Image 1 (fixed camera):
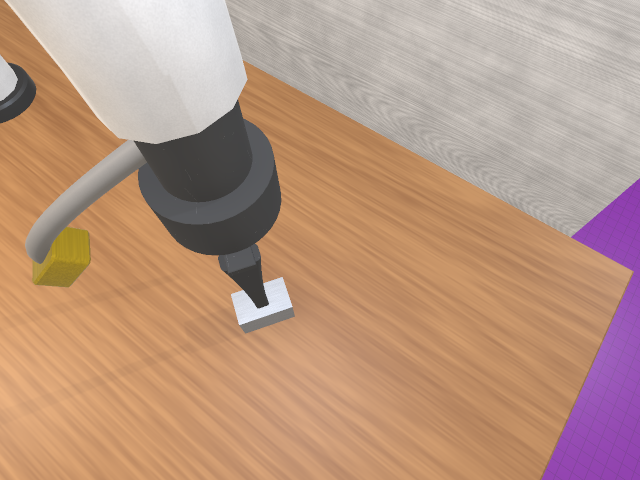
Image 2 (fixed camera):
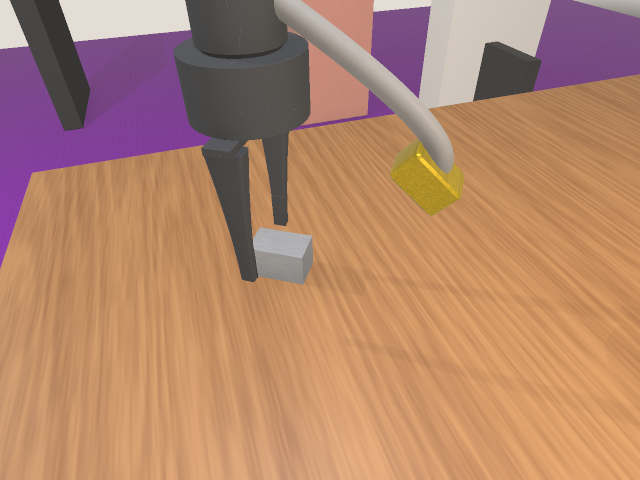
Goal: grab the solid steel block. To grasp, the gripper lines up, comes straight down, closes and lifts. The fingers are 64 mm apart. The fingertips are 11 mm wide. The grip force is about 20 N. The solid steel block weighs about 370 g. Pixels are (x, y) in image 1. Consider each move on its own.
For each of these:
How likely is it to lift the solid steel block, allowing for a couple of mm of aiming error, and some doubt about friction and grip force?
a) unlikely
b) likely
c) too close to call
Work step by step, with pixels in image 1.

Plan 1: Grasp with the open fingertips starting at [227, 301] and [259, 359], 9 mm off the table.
Way in: clear.
The fingers overlap it by 22 mm from their tips.
They meet a corner or a slope.
That's too steep for friction to hold.
Answer: a

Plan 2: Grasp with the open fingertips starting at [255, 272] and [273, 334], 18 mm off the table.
Way in: clear.
The fingers overlap it by 13 mm from their tips.
Width at the pads: 30 mm
Once gripped, the pads press on it head-on.
Weight: about 370 g
Center of mass: [263, 305], 2 mm horizontally from the middle of where it's gripped
The pads can hold that.
Answer: b

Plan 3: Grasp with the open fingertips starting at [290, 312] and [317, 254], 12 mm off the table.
Way in: a finger hits the solid steel block at [282, 303].
Answer: a

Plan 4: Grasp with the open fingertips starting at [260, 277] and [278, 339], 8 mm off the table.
Way in: clear.
The fingers overlap it by 23 mm from their tips.
Width at the pads: 30 mm
Once gripped, the pads press on it head-on.
Weight: about 370 g
Center of mass: [263, 305], 4 mm horizontally from the middle of where it's gripped
The pads can hold that.
Answer: b

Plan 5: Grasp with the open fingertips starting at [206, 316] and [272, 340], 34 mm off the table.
Way in: clear.
Between the pads: nothing. They close 2 mm short of it.
Answer: a

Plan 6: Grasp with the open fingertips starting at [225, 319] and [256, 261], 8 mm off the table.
Way in: clear.
The fingers overlap it by 23 mm from their tips.
They only catch its edge, so the first finger pushes it aside.
Answer: a

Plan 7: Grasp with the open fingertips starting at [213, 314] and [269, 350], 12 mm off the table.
Way in: clear.
The fingers overlap it by 19 mm from their tips.
They meet a corner or a slope.
That's too steep for friction to hold.
Answer: a

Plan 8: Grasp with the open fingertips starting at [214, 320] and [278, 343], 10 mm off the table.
Way in: clear.
The fingers overlap it by 21 mm from their tips.
They meet a corner or a slope.
That's too steep for friction to hold.
Answer: a
